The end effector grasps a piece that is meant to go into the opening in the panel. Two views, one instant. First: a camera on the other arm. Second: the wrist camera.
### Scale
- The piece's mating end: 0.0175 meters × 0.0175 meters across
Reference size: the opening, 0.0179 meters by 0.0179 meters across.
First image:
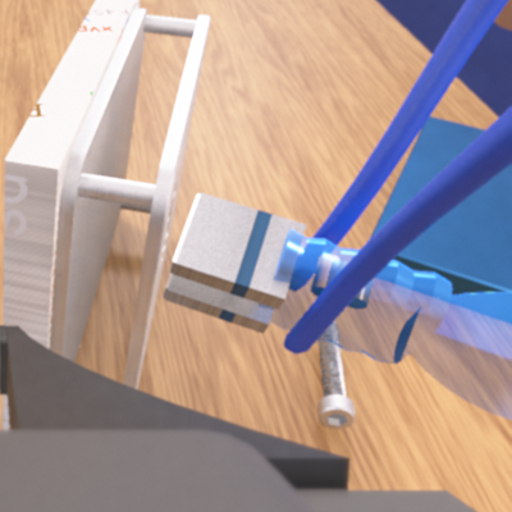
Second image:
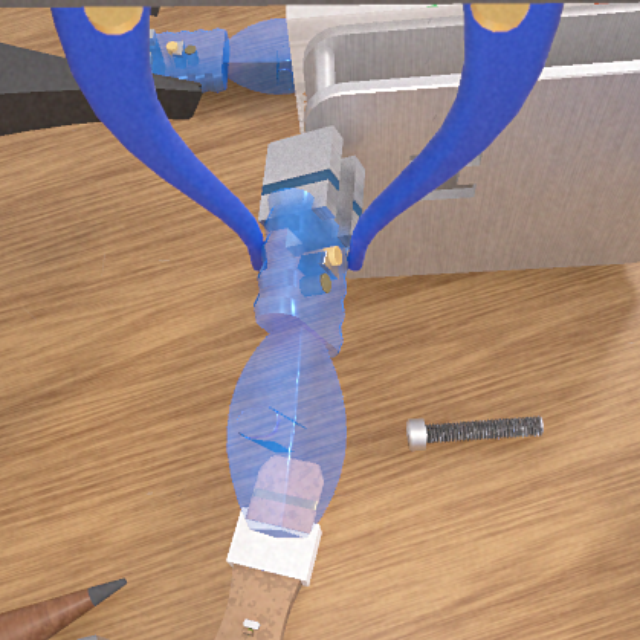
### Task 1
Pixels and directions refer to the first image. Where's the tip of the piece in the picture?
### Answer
(179, 246)
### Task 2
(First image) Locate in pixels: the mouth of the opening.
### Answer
(169, 219)
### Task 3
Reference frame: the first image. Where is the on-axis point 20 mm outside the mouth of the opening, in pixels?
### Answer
(249, 233)
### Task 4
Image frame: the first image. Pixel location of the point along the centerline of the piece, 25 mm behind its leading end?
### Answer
(299, 285)
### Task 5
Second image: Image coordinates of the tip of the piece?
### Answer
(317, 154)
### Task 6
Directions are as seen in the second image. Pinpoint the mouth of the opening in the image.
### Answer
(443, 177)
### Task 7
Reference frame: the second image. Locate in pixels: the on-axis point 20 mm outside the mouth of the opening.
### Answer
(450, 239)
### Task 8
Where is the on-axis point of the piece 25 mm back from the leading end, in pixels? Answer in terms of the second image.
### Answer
(308, 244)
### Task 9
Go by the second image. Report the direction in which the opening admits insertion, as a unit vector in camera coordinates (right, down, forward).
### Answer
[-0.01, -0.90, 0.44]
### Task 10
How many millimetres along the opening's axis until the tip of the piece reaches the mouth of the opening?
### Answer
3.8 mm
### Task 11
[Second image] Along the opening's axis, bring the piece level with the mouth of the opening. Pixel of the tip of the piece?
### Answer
(317, 142)
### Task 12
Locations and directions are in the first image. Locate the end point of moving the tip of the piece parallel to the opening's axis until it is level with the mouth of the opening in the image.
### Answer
(161, 243)
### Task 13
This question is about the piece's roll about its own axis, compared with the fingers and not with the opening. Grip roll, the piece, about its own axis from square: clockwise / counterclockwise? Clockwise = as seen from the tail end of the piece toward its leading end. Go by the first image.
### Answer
counterclockwise
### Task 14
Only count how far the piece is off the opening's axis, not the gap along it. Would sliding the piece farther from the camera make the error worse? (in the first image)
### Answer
No
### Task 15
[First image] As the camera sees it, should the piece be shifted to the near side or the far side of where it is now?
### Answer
the far side
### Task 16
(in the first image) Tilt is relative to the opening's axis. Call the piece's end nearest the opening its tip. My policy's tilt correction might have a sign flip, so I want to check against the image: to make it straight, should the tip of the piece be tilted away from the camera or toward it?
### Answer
The tip should be tilted toward the camera.
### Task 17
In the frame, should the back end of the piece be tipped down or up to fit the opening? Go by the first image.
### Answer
up
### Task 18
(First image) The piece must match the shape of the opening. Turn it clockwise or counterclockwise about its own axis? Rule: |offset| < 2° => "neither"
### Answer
clockwise
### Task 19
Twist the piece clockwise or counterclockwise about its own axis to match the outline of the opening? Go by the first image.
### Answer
clockwise
